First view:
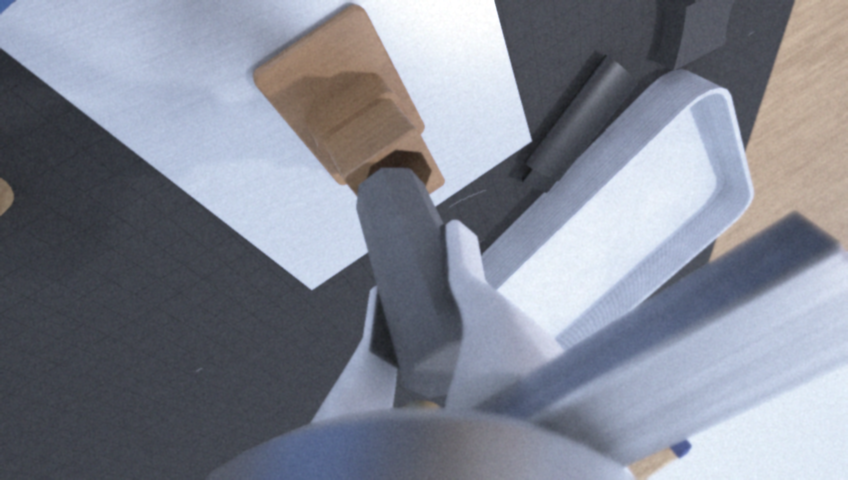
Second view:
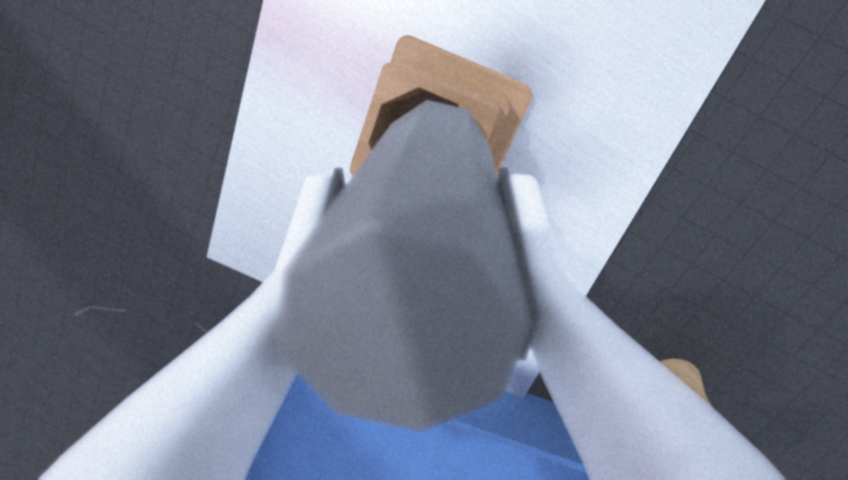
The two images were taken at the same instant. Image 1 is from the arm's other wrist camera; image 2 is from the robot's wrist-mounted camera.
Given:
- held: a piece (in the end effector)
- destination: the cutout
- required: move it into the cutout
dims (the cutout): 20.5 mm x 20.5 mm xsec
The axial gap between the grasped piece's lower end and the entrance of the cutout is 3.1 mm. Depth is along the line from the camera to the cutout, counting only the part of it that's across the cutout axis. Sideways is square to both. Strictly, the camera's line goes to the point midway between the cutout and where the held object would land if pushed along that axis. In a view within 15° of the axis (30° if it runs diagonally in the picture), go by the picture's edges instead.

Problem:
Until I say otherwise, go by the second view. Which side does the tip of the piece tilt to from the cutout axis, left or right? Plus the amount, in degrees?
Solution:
6° left

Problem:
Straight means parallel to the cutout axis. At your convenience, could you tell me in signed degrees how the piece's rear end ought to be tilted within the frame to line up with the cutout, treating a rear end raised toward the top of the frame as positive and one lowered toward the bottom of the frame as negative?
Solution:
+6°

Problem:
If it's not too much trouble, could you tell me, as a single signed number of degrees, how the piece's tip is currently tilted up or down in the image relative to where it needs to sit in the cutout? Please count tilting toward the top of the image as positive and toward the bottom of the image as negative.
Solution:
+6°

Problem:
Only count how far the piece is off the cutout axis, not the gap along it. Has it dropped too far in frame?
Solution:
Yes

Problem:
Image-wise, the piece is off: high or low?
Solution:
Low

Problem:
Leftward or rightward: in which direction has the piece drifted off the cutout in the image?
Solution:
Rightward
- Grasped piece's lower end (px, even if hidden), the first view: (390, 195)
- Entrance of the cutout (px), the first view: (398, 181)
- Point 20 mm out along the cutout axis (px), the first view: (426, 222)
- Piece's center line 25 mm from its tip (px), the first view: (412, 255)
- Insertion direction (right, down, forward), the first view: [-0.43, -0.63, 0.65]
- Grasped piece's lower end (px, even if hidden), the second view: (436, 153)
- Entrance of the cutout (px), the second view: (419, 143)
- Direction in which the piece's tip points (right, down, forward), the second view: [0.07, -0.42, 0.91]
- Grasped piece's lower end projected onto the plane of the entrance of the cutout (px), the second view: (439, 151)
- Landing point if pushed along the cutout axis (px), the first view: (386, 189)

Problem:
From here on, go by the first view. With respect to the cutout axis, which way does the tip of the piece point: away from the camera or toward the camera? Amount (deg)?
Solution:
3° away
